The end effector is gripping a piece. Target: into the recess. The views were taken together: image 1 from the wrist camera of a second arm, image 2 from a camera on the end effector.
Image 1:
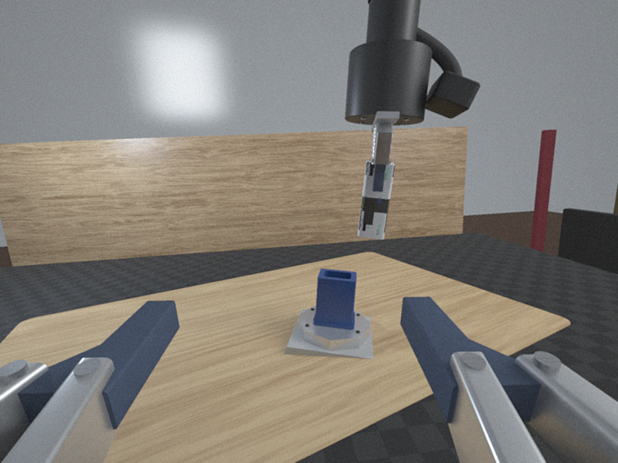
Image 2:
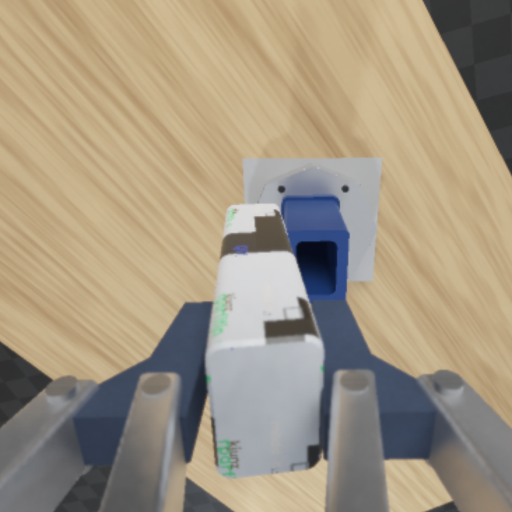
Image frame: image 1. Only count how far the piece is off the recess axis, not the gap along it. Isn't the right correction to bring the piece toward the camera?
Yes
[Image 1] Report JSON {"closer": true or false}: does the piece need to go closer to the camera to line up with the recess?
{"closer": true}
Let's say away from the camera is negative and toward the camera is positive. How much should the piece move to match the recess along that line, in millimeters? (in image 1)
+26.4 mm
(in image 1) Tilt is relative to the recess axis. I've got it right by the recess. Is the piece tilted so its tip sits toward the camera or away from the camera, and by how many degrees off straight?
Tip away from the camera, 6°
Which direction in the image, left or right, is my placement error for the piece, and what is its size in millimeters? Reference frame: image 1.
Right, 32.0 mm
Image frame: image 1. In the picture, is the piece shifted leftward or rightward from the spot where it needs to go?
It's shifted rightward.
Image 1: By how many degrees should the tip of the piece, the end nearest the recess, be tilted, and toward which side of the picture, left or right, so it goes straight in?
2° to the right
